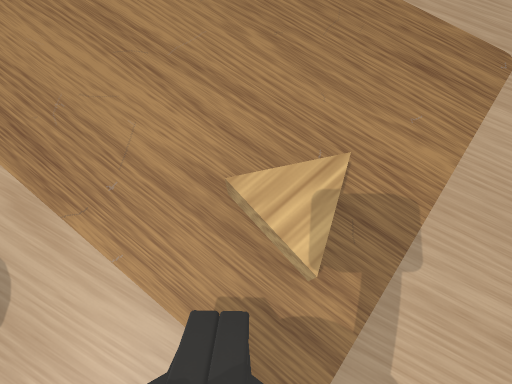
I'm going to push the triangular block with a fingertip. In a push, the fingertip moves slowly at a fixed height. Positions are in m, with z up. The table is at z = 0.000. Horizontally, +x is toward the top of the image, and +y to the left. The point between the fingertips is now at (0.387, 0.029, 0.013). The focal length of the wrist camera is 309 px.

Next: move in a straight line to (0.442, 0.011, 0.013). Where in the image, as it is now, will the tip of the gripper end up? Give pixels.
(269, 190)

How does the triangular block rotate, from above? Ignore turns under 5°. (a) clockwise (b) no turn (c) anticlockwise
a

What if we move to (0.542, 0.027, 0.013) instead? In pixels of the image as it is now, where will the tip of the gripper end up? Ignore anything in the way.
(235, 7)
